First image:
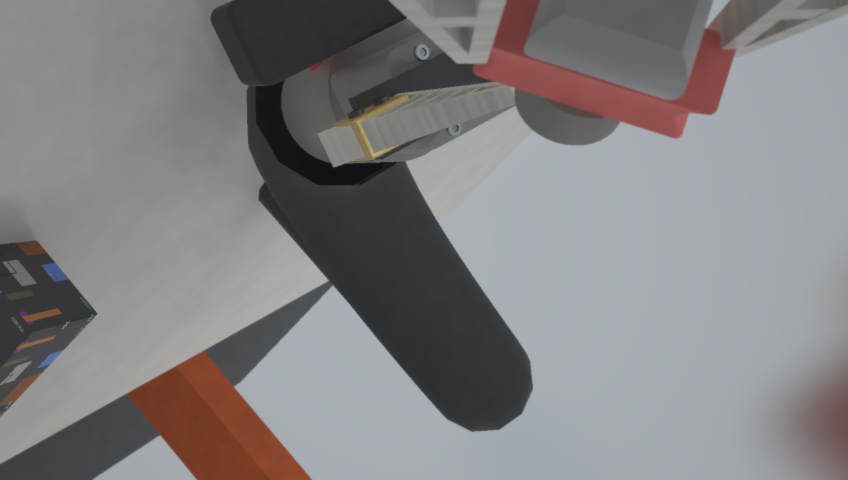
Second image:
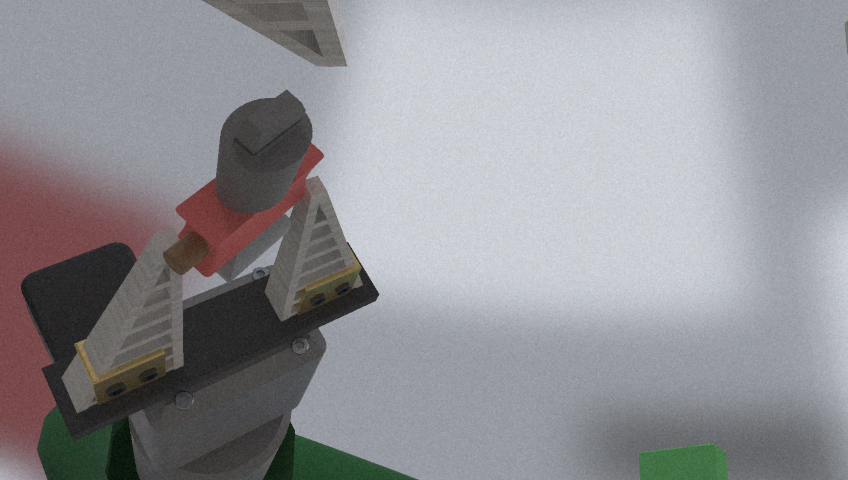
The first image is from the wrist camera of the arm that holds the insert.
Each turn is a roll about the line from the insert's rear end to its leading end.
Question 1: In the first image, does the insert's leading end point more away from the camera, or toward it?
Away
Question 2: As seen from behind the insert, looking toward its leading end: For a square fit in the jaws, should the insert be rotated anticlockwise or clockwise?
Anticlockwise
